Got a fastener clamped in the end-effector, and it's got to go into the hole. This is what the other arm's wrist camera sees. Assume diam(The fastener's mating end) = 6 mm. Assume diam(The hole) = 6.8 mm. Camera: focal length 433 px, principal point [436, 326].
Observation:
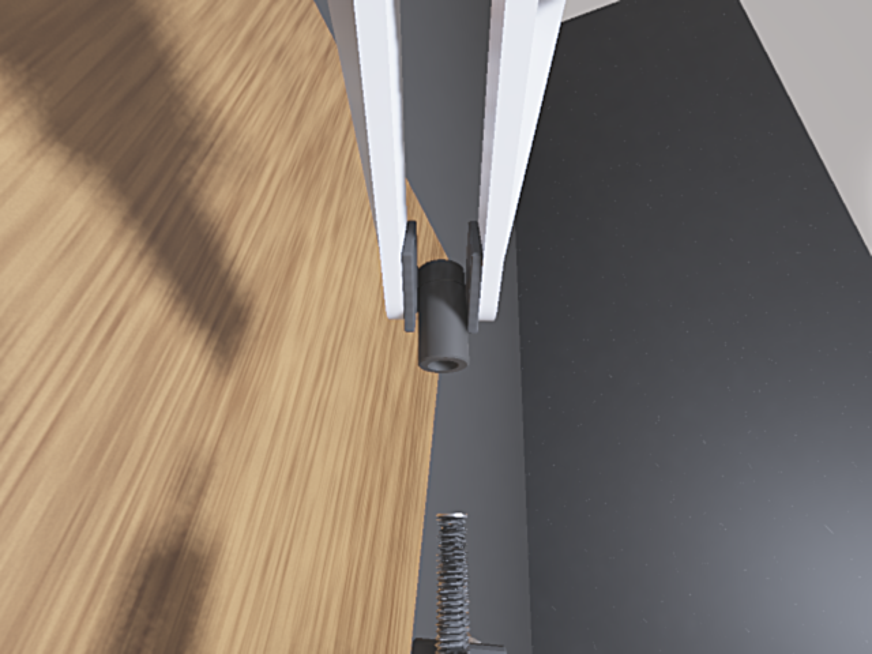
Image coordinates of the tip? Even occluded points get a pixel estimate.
[452, 514]

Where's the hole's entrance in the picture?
[443, 365]

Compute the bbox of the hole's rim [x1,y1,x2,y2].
[427, 360, 458, 370]

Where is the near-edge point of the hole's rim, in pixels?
[443, 360]

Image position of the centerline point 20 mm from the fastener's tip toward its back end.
[453, 644]

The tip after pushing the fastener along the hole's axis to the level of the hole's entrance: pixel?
[446, 363]

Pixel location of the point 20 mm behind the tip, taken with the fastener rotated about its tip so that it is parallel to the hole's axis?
[456, 643]

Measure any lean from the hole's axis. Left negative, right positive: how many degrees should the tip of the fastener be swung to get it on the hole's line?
-2°

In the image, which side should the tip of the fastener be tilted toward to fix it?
Left
